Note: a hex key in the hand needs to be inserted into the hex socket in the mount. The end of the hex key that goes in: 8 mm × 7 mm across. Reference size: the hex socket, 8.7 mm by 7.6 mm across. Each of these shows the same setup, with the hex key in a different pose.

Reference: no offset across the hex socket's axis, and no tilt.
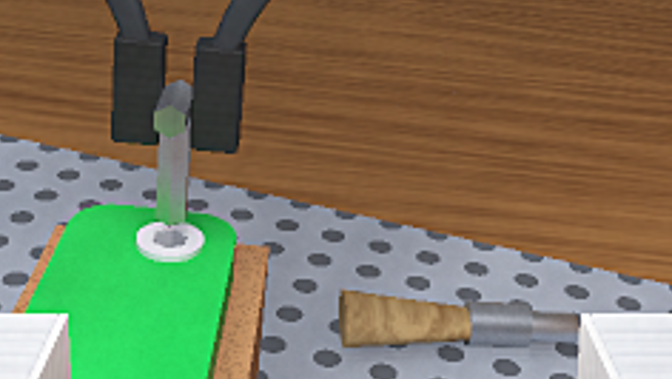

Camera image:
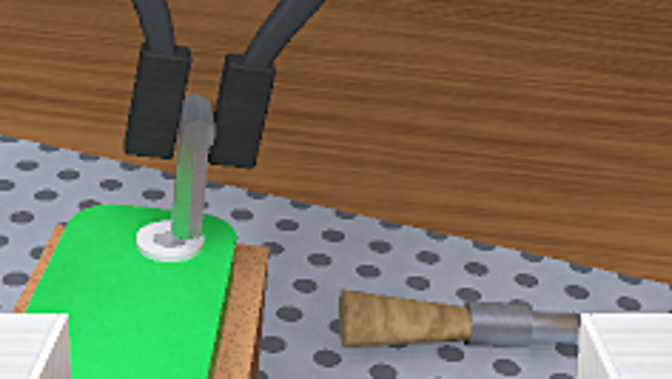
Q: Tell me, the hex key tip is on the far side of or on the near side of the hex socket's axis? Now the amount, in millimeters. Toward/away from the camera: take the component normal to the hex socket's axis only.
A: near side, 2.2 mm

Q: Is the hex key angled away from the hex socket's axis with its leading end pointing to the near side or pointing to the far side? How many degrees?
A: near side, 2°

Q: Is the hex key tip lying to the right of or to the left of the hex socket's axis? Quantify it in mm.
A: right, 3.7 mm

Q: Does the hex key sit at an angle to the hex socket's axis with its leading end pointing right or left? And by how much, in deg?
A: left, 1°

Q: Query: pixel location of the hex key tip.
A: [186, 233]

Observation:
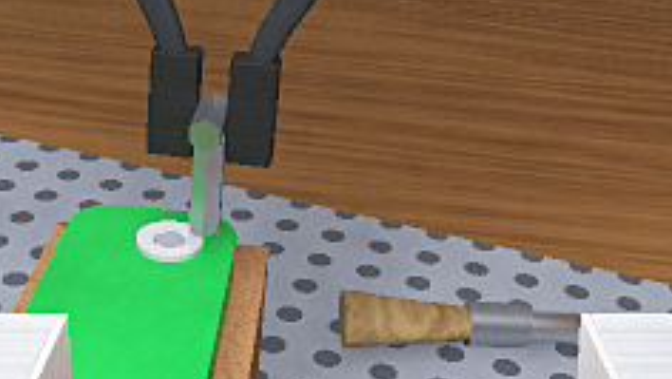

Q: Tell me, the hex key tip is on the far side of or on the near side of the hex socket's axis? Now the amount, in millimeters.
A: far side, 0.8 mm

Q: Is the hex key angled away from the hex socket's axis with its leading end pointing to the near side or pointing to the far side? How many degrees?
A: 0°

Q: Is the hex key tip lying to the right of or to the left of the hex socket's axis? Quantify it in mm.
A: right, 8.1 mm

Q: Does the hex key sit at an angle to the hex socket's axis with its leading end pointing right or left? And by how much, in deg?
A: 0°

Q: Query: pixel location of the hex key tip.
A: [204, 230]

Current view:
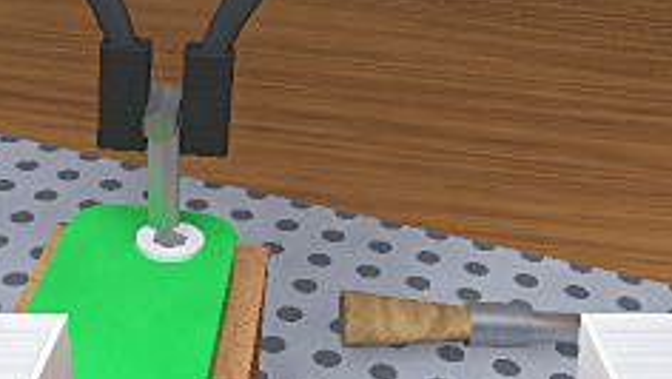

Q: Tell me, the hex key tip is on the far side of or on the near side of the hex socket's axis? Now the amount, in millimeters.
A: near side, 1.2 mm

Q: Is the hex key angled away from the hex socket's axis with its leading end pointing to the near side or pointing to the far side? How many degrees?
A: 0°

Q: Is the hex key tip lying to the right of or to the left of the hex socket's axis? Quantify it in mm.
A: left, 1.6 mm

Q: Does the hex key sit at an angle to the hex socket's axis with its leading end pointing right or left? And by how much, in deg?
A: right, 3°

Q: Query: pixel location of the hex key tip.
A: [164, 224]

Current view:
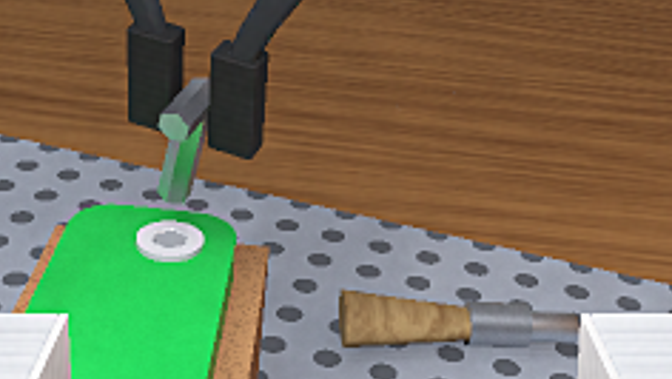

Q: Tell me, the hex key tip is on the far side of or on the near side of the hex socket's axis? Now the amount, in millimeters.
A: far side, 3.2 mm

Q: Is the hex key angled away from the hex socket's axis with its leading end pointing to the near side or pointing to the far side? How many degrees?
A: far side, 17°

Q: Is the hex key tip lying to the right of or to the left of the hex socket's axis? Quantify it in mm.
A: right, 0.3 mm

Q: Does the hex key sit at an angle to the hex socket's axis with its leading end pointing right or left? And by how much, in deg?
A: left, 8°

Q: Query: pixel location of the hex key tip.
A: [173, 194]

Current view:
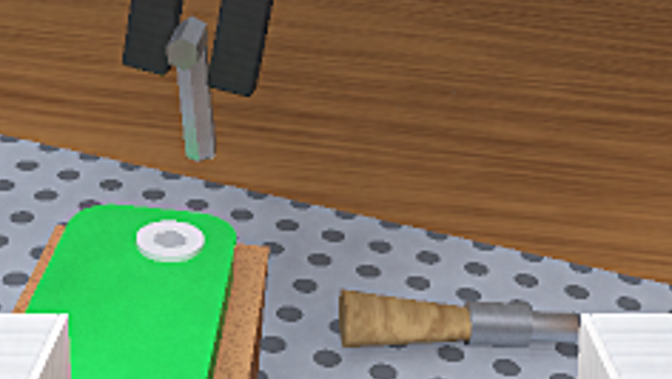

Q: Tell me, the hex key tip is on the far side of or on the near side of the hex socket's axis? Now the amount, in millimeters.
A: far side, 11.7 mm

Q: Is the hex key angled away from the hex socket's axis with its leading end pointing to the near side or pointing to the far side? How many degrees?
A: near side, 1°

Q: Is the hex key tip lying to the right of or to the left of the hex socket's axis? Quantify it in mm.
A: right, 6.5 mm

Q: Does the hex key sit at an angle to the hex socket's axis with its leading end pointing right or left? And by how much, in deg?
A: right, 8°

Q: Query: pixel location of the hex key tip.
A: [201, 154]
